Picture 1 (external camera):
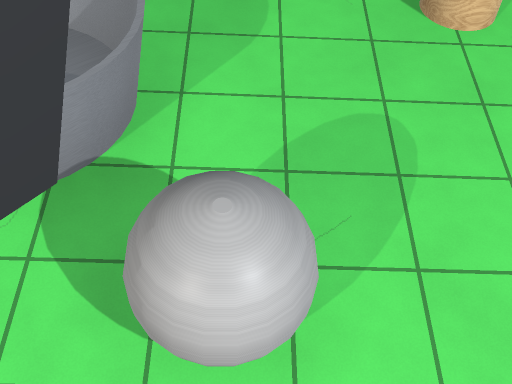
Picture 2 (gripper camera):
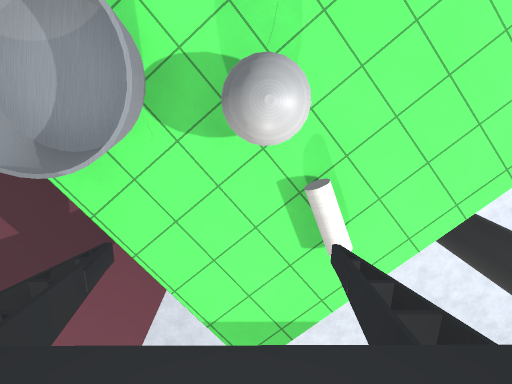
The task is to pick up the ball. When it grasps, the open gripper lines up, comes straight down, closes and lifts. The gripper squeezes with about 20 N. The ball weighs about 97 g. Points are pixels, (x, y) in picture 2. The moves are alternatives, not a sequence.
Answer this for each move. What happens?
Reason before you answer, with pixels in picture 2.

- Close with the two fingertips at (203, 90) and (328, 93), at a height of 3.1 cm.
Way in: clear.
The fingers overlap it by 3.7 cm from their tips.
Width at the pads: 6.7 cm
Once gripped, the pads press on it about 10° from head-on.
Weight: about 97 g
Center of mass: (266, 100), 0.6 cm horizontally from the middle of where it's gripped
The pads can hold that.
Answer: It's held firmly, and lifts cleanly.

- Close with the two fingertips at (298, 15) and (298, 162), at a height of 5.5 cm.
Way in: clear.
The fingers overlap it by 0.8 cm from their tips.
They meet a corner or a slope.
That's too steep for friction to hold.
Answer: It slips out of the fingers as they lift.

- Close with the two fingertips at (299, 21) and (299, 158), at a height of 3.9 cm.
Way in: clear.
The fingers overlap it by 2.2 cm from their tips.
They meet a corner or a slope.
That's too steep for friction to hold.
Answer: It slips out as the fingers close.

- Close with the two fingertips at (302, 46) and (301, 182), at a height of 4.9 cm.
Way in: clear.
The fingers overlap it by 1.2 cm from their tips.
They meet a corner or a slope.
That's too steep for friction to hold.
Answer: It slips out as the fingers close.

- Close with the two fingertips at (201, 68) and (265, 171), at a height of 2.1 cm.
Way in: clear.
The fingers overlap it by 3.5 cm from their tips.
They meet a corner or a slope.
That's too steep for friction to hold.
Answer: It slips out as the fingers close.
